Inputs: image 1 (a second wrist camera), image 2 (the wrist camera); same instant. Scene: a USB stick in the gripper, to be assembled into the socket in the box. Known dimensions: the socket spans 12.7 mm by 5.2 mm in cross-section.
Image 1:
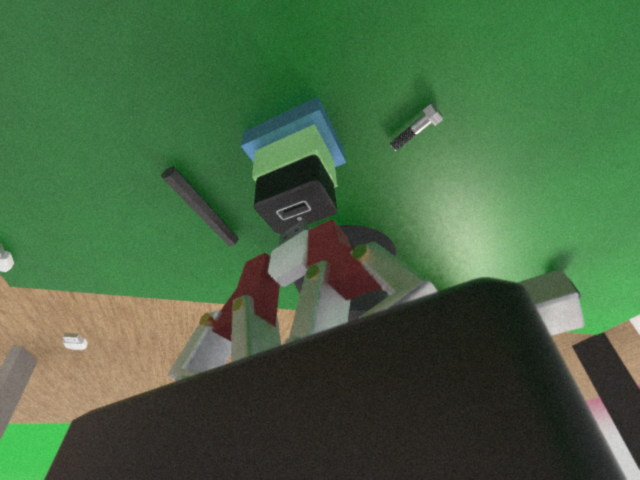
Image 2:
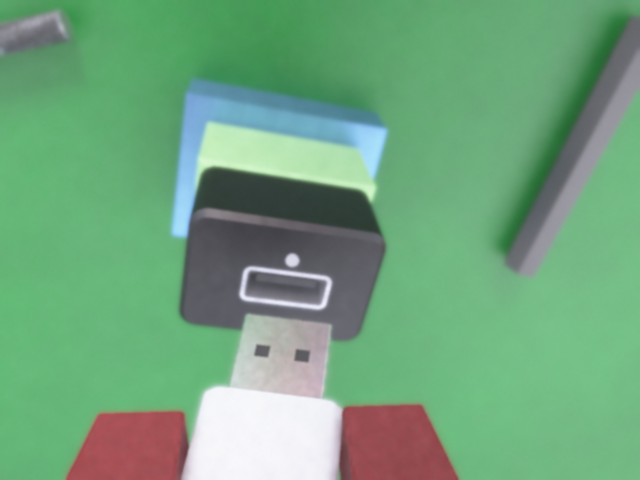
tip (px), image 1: [295, 230]
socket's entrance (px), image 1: [293, 210]
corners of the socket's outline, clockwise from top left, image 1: [277, 211], [304, 201], [310, 209], [283, 219]
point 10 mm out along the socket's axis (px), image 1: [293, 228]
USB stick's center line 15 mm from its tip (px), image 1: [293, 250]
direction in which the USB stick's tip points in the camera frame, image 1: [-0.03, -0.50, 0.86]
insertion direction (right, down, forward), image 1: [-0.06, -0.77, 0.63]
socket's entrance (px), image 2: [285, 288]
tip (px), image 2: [288, 326]
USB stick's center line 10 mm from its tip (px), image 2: [277, 391]
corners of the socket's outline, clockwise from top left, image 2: [248, 269], [328, 279], [321, 306], [243, 296]
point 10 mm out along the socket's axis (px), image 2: [288, 328]
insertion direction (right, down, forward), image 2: [-0.09, -0.50, 0.86]
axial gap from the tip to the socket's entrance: 10.6 mm
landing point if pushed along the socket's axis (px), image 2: [285, 284]
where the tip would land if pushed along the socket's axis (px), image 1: [294, 211]
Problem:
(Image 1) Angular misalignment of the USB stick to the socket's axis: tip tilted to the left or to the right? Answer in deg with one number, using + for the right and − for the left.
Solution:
2
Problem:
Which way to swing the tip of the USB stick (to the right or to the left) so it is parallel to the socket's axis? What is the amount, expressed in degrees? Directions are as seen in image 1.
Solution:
left, 2 deg
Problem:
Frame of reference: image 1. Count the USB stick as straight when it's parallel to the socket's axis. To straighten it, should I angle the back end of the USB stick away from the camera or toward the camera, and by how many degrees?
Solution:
Away from the camera, 21 degrees
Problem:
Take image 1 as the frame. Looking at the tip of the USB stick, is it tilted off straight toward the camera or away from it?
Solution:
Away
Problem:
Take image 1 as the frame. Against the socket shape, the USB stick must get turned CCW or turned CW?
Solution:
CW
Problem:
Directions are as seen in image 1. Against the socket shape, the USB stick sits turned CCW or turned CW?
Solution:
CCW
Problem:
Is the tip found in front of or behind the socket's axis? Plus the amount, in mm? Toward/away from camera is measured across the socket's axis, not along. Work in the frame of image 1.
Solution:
behind, 0.6 mm
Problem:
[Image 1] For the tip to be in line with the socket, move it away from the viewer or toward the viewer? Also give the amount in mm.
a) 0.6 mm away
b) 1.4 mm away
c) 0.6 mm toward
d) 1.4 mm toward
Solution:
c
